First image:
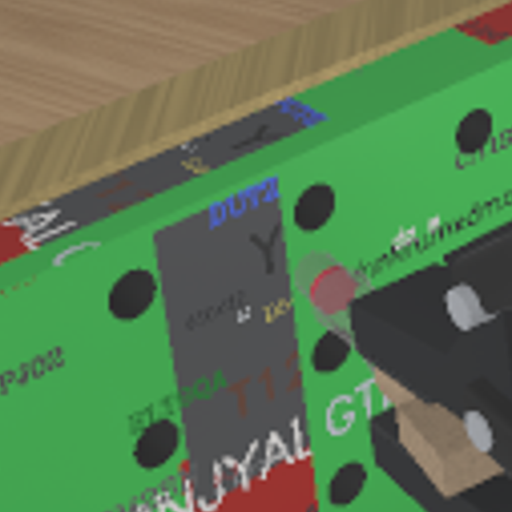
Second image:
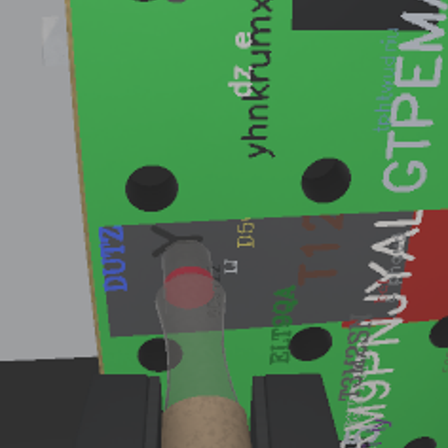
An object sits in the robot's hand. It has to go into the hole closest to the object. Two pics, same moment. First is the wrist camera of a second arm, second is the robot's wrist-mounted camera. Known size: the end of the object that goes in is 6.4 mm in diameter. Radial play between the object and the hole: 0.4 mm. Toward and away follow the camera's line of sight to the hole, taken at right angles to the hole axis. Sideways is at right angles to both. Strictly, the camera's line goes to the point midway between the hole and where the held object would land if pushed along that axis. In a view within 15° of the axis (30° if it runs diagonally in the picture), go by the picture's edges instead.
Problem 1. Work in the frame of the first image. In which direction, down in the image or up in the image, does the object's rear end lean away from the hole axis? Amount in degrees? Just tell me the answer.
7° down
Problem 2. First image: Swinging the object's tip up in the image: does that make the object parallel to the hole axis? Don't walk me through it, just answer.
no
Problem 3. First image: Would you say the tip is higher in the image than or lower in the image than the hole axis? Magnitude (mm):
7.4 mm lower
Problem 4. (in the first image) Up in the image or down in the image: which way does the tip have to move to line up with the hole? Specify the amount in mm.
7.4 mm up
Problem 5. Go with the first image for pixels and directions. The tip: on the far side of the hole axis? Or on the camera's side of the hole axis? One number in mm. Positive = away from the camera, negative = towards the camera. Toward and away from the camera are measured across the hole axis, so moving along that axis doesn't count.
-1.1
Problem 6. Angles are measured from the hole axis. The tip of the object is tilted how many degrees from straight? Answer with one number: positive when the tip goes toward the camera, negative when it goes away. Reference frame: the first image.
-7°
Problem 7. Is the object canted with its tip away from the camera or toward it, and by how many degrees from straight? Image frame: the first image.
Tip away from the camera, 7°
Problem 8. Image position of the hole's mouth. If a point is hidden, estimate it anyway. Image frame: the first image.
(314, 207)
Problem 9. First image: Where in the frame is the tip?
(314, 271)
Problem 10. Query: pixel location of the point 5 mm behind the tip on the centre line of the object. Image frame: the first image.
(330, 287)
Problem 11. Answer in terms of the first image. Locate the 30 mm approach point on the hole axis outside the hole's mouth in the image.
(449, 291)
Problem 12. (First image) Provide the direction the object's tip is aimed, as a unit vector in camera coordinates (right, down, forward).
[-0.52, -0.29, 0.80]
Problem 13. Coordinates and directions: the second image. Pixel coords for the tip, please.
(186, 257)
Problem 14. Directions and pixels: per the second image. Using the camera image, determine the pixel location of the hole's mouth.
(151, 188)
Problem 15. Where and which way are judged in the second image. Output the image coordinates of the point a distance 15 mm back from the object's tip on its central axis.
(194, 341)
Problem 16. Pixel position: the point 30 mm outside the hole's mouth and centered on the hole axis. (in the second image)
(163, 323)
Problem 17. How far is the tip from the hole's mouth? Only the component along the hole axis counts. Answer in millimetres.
8.0 mm
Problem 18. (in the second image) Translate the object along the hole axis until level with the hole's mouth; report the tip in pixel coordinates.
(181, 226)
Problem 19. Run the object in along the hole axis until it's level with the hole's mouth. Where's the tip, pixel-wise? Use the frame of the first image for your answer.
(281, 249)
